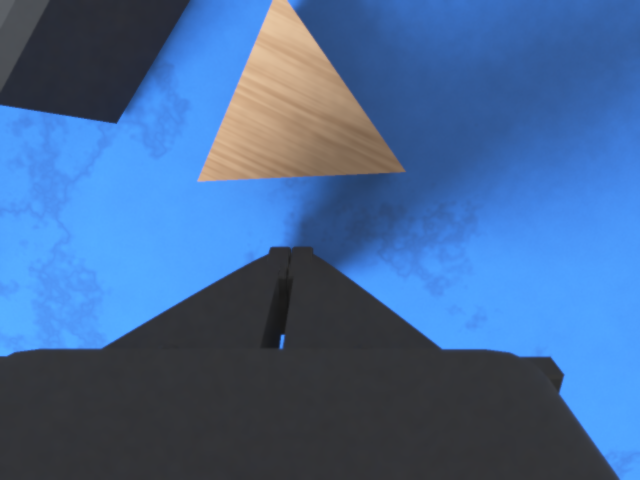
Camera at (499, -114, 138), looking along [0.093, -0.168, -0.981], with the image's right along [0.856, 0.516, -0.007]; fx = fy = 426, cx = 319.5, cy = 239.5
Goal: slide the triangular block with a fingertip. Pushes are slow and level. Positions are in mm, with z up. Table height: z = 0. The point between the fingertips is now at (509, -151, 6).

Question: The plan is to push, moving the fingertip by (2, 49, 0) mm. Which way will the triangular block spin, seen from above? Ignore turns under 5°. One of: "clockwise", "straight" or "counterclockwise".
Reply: counterclockwise

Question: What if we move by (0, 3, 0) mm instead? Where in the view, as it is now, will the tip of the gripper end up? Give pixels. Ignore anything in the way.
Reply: (296, 266)

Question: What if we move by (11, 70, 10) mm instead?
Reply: (454, 91)

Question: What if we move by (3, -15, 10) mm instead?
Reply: (273, 327)
